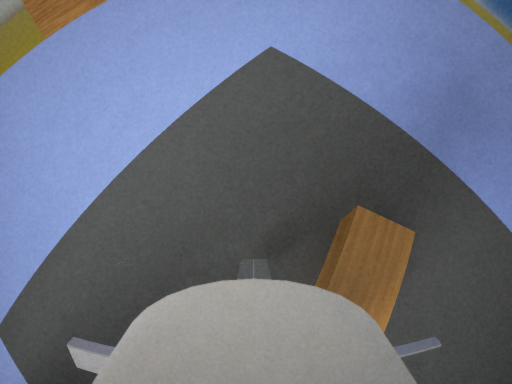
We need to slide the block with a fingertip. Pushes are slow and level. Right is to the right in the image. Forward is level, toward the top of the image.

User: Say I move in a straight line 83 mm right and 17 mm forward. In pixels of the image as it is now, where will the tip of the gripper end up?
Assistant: (377, 237)

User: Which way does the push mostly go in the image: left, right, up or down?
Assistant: right

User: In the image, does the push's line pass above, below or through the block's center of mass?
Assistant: Above it

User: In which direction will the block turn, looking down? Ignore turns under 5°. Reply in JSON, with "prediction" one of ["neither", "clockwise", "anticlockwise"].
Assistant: {"prediction": "clockwise"}
